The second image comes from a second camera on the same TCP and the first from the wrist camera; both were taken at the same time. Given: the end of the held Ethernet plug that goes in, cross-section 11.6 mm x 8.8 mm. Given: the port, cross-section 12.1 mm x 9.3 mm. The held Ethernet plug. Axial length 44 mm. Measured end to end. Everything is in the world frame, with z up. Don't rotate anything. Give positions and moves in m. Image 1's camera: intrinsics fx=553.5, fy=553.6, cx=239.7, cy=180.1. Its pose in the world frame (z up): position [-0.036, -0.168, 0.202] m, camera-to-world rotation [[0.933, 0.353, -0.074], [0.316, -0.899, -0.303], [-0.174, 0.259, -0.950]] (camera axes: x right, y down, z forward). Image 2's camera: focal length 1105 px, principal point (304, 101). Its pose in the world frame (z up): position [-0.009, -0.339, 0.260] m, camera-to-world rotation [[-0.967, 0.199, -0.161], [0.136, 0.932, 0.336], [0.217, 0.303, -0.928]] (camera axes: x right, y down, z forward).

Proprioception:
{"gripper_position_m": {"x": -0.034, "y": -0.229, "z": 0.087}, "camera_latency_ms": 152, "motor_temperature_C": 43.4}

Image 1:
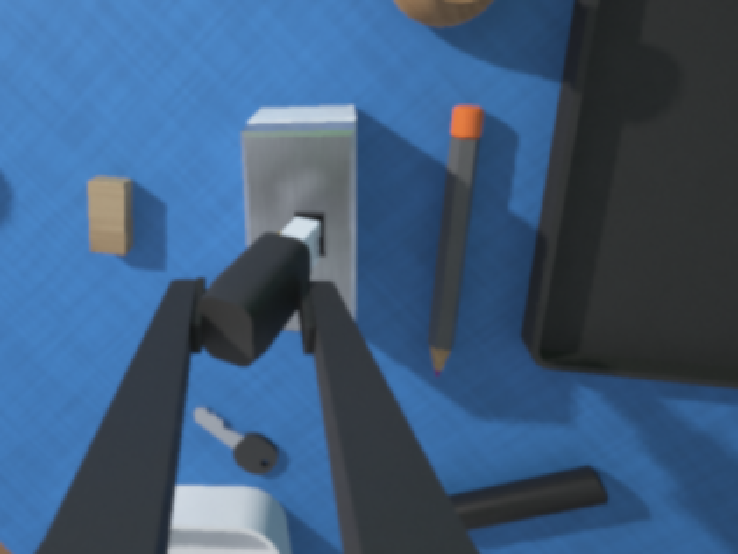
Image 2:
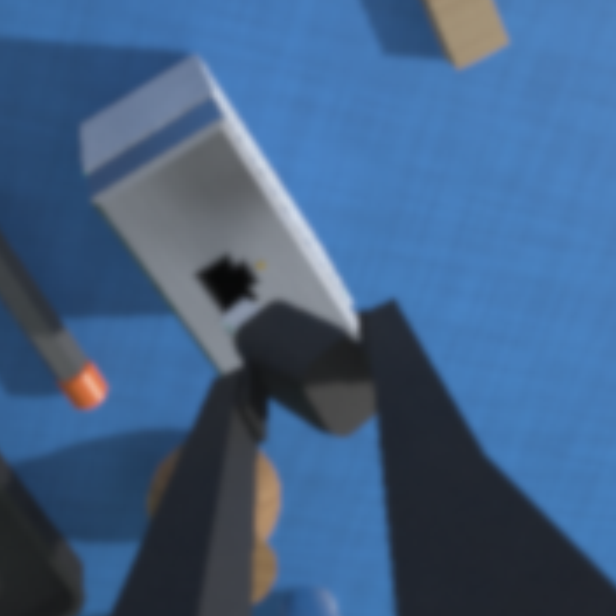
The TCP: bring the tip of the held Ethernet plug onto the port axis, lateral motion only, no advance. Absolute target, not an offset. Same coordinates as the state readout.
{"x": -0.033, "y": -0.233, "z": 0.087}
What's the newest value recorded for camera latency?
152 ms
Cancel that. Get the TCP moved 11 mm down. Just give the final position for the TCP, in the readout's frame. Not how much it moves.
{"x": -0.034, "y": -0.229, "z": 0.076}
